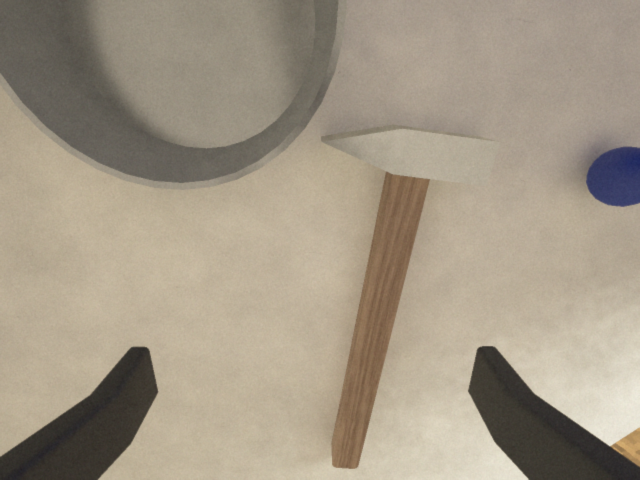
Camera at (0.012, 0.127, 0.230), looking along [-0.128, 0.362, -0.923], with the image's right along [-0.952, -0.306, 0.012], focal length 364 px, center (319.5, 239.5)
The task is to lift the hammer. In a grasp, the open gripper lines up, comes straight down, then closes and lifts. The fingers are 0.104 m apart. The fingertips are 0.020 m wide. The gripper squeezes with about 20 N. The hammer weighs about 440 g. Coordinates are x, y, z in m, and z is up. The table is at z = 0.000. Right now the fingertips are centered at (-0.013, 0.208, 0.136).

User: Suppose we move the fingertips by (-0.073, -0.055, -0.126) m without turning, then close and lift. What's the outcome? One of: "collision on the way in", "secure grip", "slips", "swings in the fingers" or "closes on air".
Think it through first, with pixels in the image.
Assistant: Open fingertips: (370, 184) and (537, 185)
Their height above the table: 0.010 m
Way in: clear.
The fingers overlap it by 0.015 m from their tips.
Width at the pads: 0.054 m
Once gripped, the pads press on it head-on.
Weight: about 440 g
Center of mass: (410, 185), 0.010 m horizontally from the middle of where it's gripped
The pads can hold that.
Answer: secure grip
